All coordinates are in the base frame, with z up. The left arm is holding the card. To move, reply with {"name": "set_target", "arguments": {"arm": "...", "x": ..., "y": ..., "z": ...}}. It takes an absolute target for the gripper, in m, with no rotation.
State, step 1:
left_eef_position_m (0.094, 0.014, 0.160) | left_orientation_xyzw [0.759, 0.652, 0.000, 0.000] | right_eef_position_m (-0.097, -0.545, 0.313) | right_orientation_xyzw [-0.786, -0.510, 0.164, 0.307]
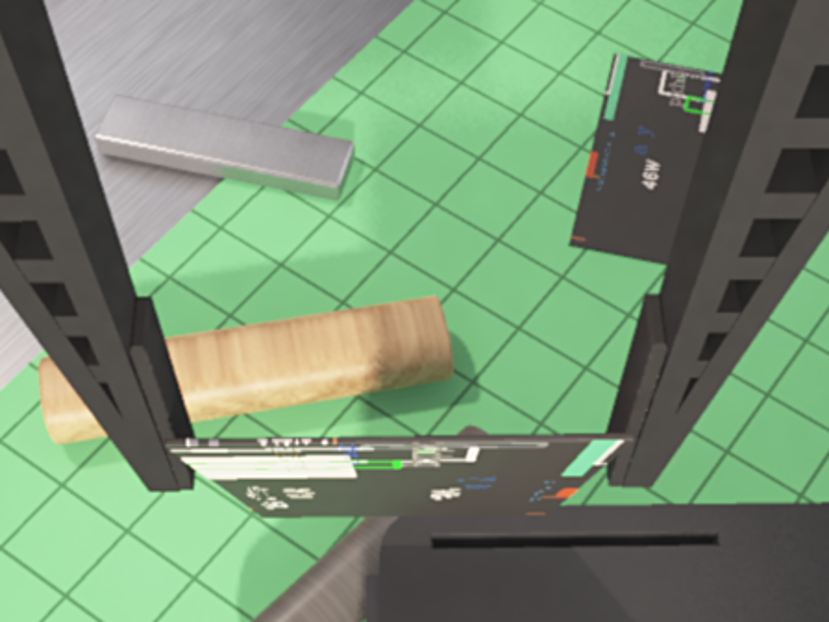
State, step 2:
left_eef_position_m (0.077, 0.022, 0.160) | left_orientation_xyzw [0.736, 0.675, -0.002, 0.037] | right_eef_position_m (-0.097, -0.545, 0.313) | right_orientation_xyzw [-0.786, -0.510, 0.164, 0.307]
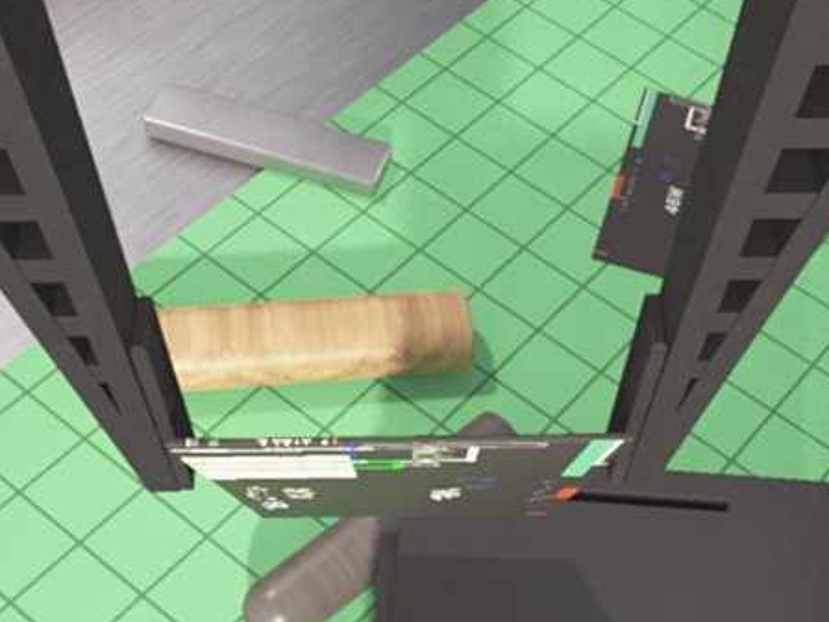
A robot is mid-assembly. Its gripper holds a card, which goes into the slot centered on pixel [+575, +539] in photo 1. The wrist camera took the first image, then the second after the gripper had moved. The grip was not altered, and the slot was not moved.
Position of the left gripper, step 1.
(0.094, 0.014, 0.160)
